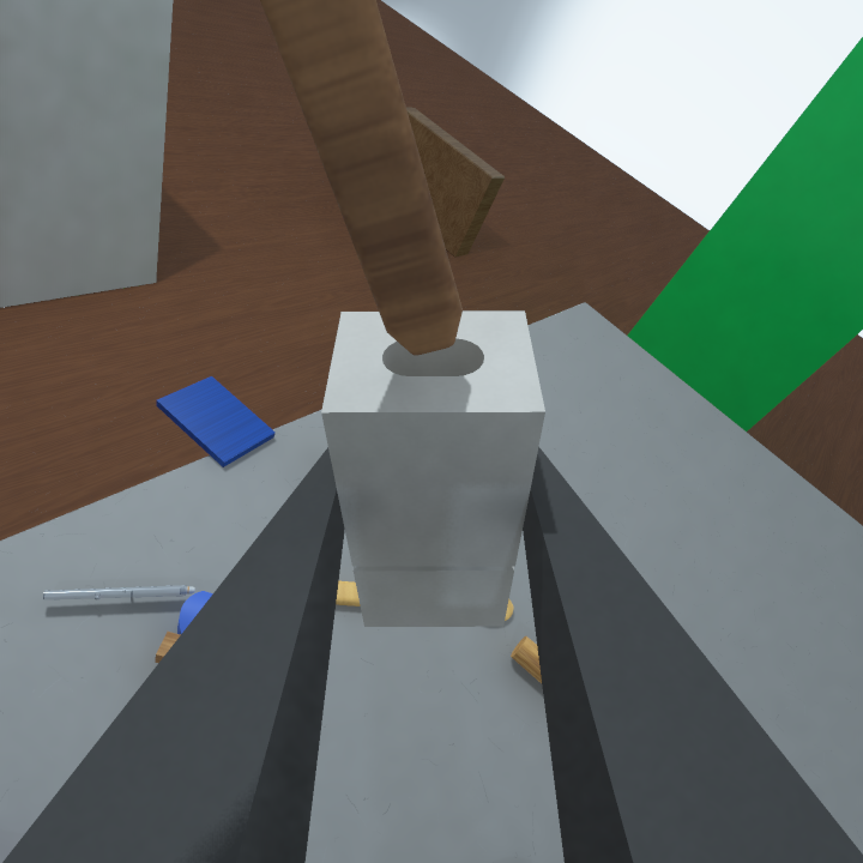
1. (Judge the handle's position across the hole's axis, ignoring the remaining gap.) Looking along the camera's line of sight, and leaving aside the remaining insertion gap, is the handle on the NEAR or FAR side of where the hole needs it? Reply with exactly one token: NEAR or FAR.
NEAR
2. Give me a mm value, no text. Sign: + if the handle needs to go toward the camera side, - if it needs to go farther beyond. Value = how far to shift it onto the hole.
-1
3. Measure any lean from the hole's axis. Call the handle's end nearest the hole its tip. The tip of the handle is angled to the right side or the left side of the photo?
It is angled to the right side.
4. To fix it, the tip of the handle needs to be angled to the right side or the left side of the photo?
It needs to be angled to the left side.
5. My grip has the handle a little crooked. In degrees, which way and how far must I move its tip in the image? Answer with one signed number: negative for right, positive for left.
16.0°
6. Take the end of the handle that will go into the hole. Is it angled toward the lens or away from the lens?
Toward the lens
